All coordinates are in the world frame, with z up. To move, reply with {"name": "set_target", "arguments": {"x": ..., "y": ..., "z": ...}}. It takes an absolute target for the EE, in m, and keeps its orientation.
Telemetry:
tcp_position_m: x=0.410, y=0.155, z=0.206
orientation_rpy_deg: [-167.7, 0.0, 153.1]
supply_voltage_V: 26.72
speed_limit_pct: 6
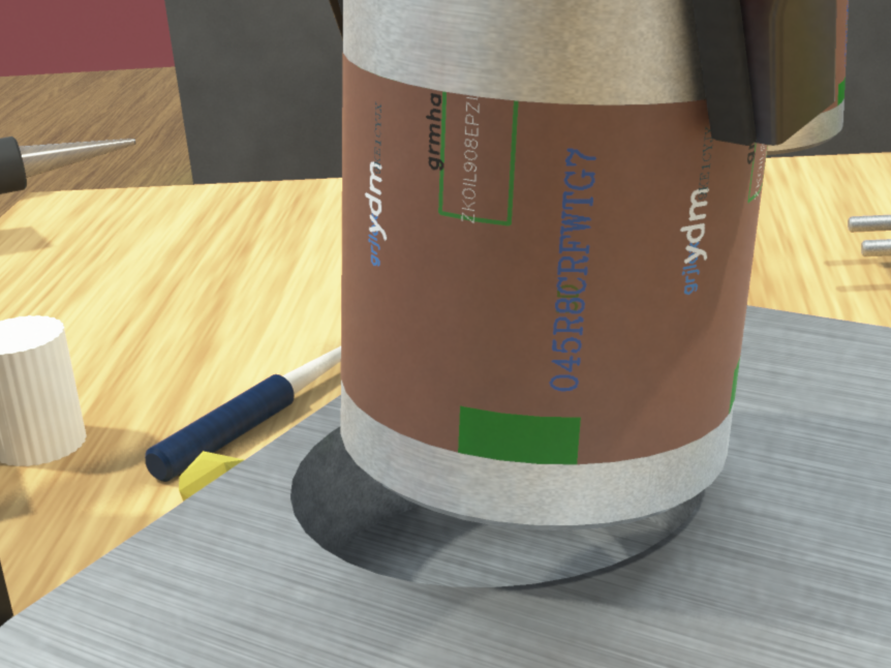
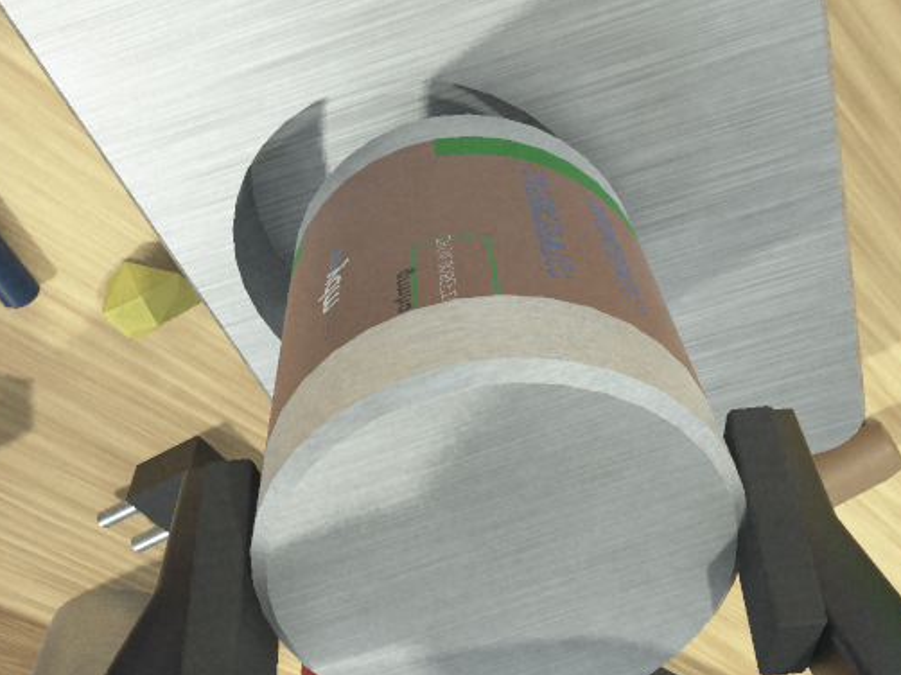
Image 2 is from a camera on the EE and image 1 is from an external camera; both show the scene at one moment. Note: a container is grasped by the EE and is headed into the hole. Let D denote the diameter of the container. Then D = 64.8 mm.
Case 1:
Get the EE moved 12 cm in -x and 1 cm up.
{"name": "set_target", "arguments": {"x": 0.290, "y": 0.155, "z": 0.216}}
